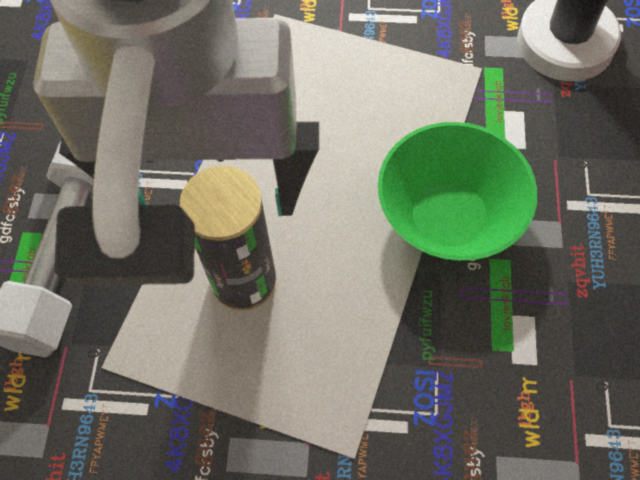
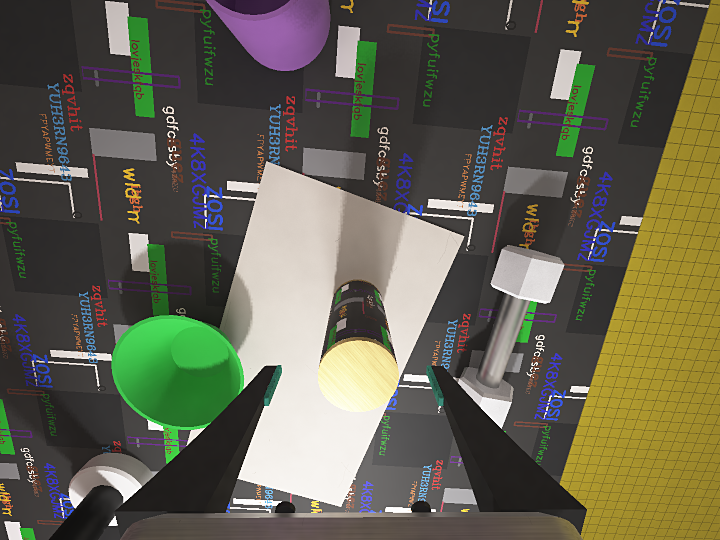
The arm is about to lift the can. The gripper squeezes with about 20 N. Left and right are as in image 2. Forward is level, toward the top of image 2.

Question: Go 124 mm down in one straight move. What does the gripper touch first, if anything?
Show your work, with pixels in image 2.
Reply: Path of the gripper's tip: [354, 368] to [354, 291]
Height above the table: 168 mm to 43 mm
After 115 mm, the body of the gripper hits the can at [338, 345].
Answer: The can
